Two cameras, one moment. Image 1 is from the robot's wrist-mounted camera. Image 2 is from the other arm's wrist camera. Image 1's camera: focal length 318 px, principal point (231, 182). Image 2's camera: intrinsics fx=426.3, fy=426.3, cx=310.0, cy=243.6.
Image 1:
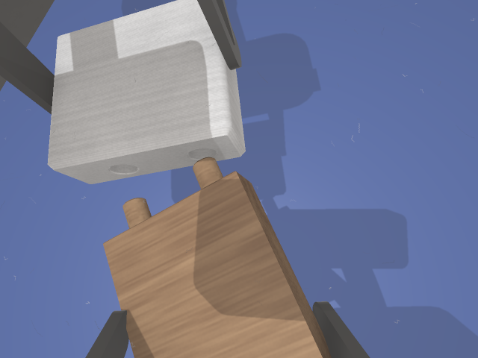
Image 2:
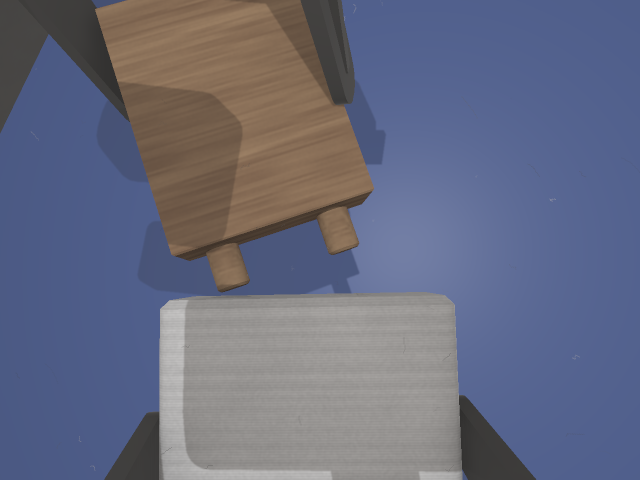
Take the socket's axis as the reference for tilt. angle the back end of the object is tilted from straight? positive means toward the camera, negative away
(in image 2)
-2.1°
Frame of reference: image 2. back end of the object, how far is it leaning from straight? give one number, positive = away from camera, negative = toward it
+2.1°
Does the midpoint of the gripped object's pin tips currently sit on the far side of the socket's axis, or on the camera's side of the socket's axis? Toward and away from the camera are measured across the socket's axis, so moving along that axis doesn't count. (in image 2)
far side
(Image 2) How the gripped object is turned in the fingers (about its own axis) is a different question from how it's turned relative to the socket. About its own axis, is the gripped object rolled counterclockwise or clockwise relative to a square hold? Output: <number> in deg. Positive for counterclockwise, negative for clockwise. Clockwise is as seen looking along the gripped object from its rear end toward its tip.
23.8
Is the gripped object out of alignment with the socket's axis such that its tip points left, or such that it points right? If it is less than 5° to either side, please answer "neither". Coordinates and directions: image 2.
right
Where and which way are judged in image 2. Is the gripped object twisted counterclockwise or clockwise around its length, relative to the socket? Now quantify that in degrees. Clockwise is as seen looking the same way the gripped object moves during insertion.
counterclockwise, 5.4°
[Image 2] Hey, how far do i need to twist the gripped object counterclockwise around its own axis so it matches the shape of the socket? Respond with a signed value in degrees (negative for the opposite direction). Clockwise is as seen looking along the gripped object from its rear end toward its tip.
-5.4
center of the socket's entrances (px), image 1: (162, 162)
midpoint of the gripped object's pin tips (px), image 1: (167, 183)
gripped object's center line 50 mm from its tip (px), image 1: (223, 330)
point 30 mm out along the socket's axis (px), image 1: (165, 252)
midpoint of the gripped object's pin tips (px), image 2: (290, 269)
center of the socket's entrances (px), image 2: (290, 295)
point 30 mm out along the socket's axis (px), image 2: (288, 173)
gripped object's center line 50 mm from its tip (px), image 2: (229, 87)
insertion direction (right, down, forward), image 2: [0.02, 1.00, -0.07]
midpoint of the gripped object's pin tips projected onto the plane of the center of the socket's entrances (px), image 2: (290, 295)
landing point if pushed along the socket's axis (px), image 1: (167, 165)
